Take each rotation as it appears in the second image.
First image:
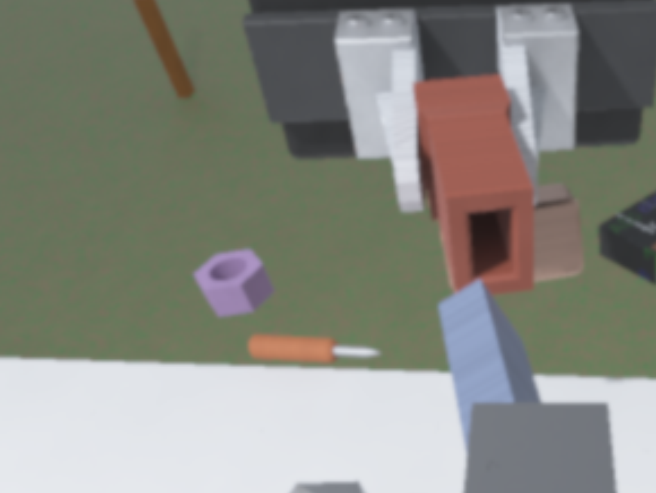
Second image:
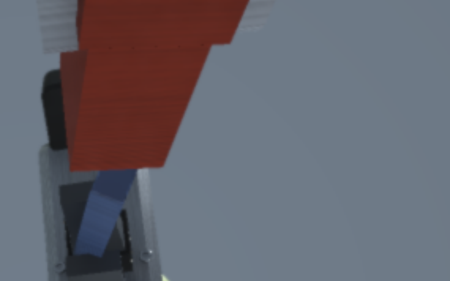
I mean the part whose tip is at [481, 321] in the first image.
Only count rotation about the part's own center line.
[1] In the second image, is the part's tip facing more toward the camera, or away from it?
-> Toward

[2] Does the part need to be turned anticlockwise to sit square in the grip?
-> Yes

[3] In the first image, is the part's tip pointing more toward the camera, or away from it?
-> Away

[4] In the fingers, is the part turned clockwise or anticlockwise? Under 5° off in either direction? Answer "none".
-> Clockwise
